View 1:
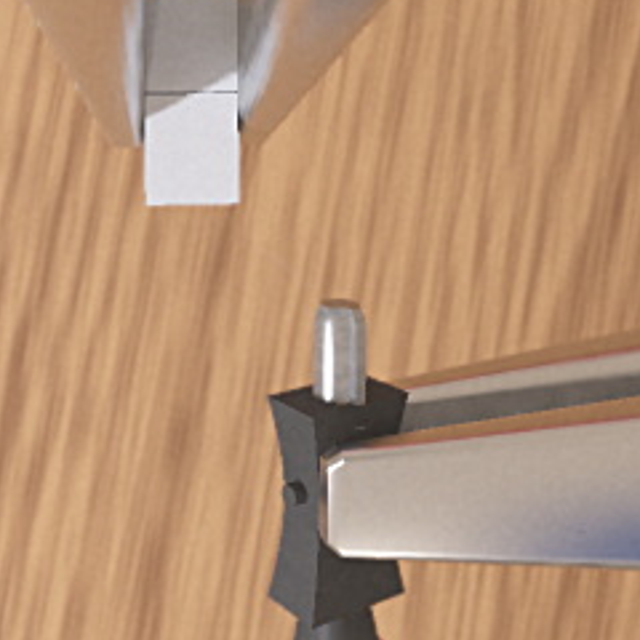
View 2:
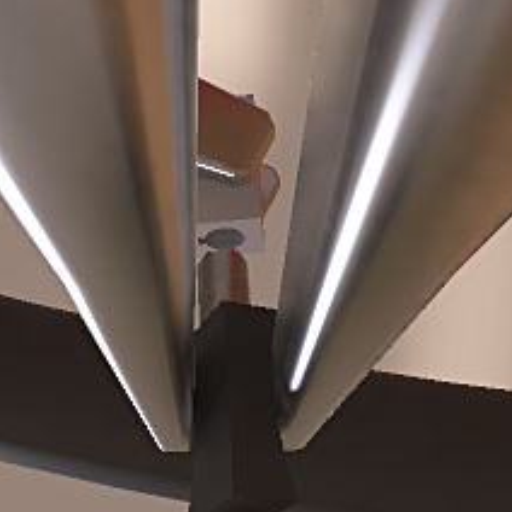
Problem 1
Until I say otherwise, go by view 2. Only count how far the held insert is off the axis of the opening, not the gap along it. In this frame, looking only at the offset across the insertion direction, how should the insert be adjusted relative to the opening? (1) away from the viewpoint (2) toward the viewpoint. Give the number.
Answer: 1

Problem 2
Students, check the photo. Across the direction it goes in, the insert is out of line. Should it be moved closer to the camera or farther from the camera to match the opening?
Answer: Farther

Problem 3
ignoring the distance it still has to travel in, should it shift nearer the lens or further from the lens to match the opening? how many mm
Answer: further from the lens, 18 mm

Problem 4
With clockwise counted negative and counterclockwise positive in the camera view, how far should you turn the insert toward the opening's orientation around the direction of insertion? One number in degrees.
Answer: +30°
